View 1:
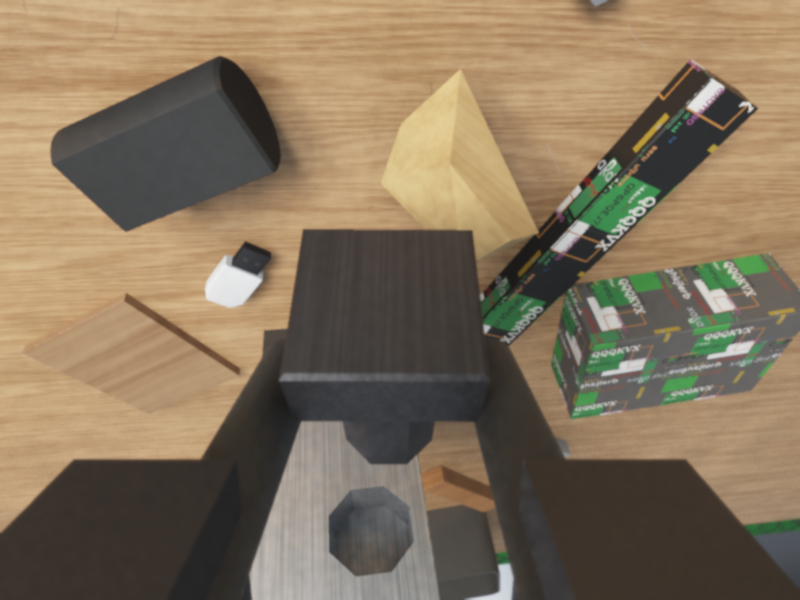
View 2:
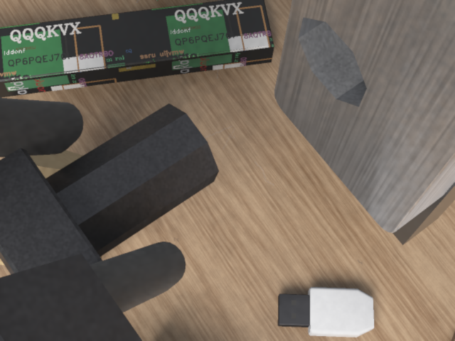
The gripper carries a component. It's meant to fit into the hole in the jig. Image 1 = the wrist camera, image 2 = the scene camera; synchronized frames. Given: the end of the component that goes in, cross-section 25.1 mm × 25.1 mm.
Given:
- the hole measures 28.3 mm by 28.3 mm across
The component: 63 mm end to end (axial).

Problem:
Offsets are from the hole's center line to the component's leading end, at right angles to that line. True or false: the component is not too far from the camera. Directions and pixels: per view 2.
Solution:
False
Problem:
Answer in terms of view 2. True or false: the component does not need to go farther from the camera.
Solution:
True
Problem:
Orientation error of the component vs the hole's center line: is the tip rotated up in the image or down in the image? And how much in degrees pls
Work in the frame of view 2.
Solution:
1.1 deg down
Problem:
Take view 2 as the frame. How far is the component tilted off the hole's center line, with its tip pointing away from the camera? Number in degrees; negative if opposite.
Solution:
3.7
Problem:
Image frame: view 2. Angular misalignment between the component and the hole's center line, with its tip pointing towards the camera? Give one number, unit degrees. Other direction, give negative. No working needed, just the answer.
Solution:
-3.7
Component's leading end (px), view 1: (389, 422)
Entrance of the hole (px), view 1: (370, 528)
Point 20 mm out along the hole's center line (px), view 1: (367, 508)
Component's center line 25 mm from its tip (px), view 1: (388, 383)
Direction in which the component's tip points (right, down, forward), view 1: [-0.01, 0.60, 0.80]
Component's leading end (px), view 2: (191, 142)
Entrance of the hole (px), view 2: (331, 62)
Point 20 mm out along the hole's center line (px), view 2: (276, 98)
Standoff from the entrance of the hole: 43.5 mm
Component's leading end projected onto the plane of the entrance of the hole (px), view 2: (305, 67)
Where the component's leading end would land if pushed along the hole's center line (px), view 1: (391, 479)
